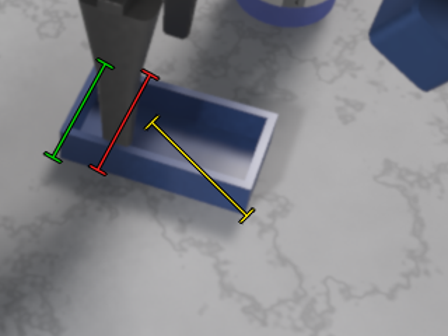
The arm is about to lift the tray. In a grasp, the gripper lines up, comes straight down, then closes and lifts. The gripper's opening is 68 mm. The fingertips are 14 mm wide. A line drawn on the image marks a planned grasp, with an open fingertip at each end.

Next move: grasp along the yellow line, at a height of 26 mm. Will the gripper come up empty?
Yes.
